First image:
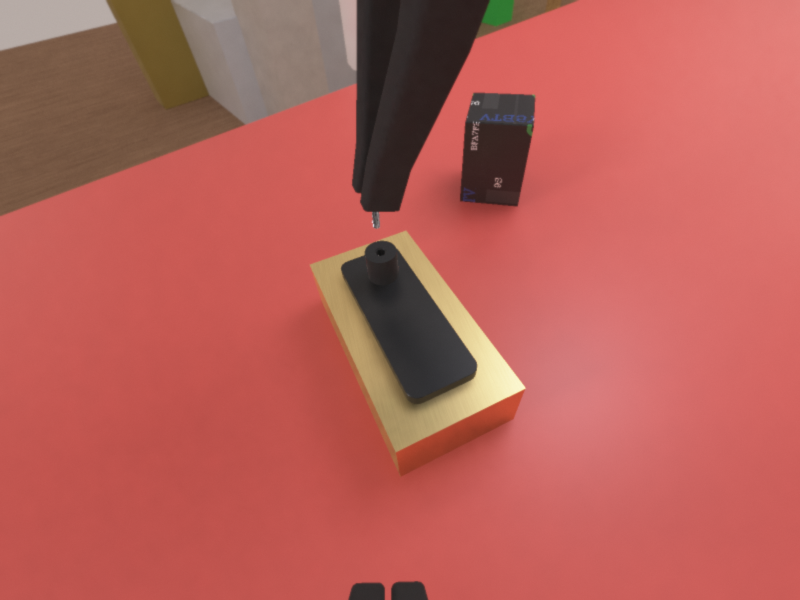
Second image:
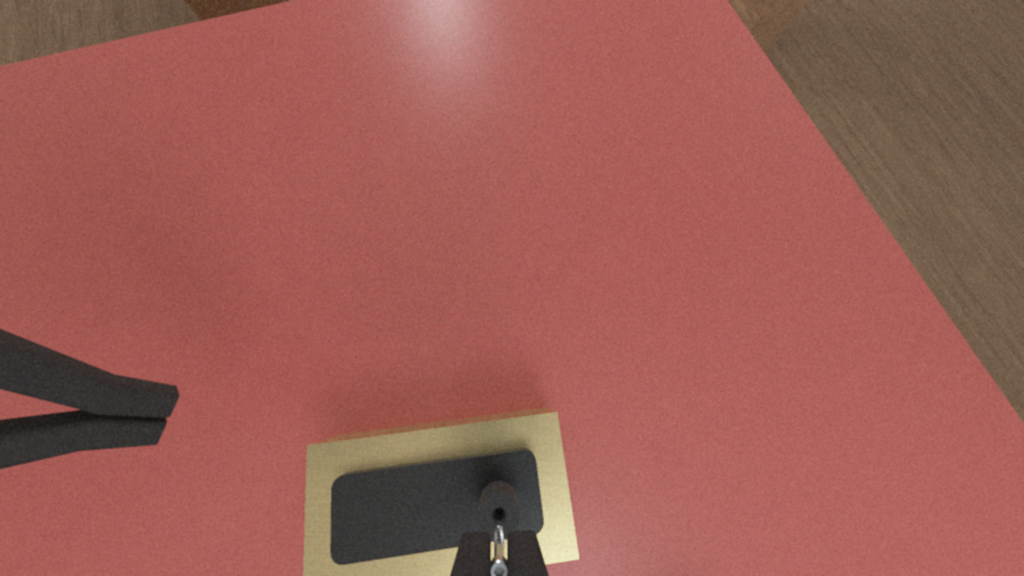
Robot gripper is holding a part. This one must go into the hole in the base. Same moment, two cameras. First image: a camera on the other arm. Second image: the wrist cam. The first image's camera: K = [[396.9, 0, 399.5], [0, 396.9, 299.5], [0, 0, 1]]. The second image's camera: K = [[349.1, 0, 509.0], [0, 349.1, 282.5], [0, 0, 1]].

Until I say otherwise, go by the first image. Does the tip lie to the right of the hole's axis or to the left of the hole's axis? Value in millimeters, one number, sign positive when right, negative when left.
-0.3
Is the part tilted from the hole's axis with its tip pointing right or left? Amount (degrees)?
left, 3°
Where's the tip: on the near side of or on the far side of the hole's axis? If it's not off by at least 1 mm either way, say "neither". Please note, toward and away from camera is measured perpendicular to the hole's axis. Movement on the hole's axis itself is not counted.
neither
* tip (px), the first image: (376, 226)
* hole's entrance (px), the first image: (380, 251)
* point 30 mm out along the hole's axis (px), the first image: (373, 193)
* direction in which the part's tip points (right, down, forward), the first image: [0.02, 0.65, 0.76]
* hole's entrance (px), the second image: (499, 515)
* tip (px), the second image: (499, 530)
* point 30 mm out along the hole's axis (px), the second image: (499, 557)
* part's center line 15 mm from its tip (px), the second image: (499, 556)
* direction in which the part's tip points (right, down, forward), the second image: [-0.03, 0.23, 0.97]
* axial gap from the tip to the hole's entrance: 14.0 mm
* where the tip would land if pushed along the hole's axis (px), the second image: (499, 514)
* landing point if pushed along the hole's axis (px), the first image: (379, 251)
